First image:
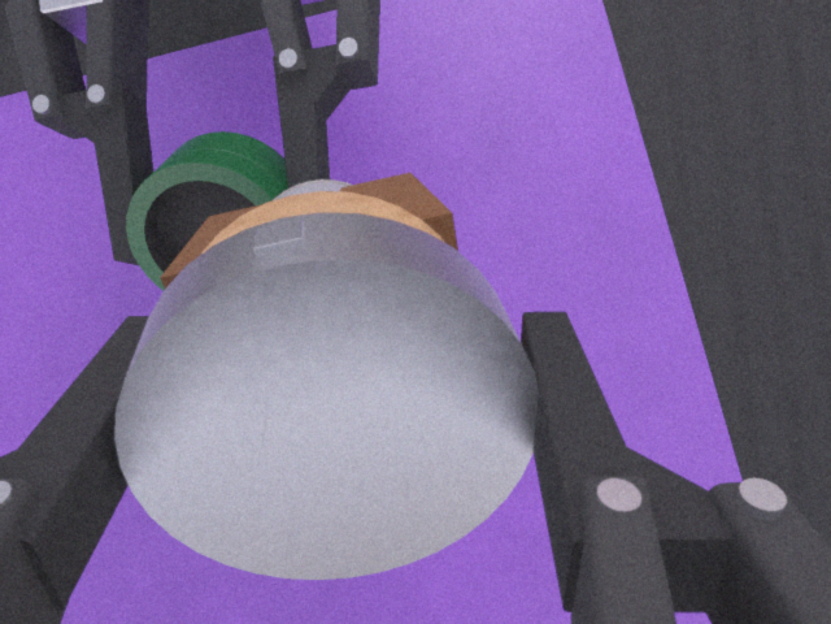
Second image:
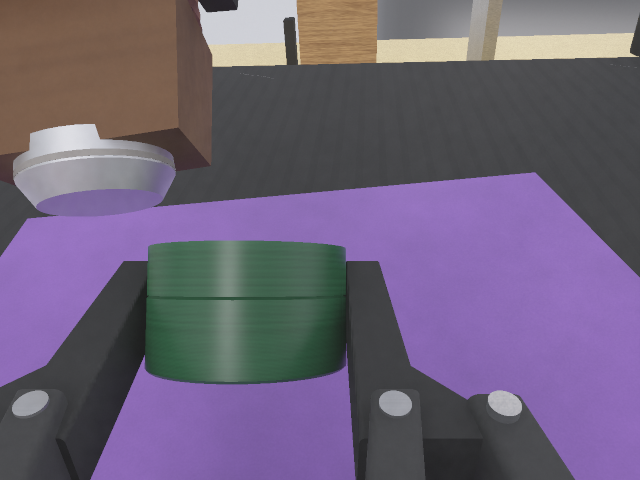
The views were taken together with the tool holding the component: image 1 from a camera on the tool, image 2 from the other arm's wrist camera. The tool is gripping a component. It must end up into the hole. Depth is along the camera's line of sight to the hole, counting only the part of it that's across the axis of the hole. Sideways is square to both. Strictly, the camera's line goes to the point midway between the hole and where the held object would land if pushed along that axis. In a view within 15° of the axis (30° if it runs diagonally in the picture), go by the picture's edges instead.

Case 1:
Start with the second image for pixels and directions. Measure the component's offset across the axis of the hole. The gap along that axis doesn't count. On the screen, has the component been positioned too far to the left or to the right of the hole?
It has been positioned too far to the left.

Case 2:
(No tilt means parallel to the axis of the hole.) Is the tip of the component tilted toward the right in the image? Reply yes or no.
yes

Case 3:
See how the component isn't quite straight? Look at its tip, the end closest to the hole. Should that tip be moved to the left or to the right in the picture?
Left

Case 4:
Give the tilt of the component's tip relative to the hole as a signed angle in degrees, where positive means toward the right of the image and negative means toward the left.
+8.3°

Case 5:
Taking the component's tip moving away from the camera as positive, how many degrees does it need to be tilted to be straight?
3.6°
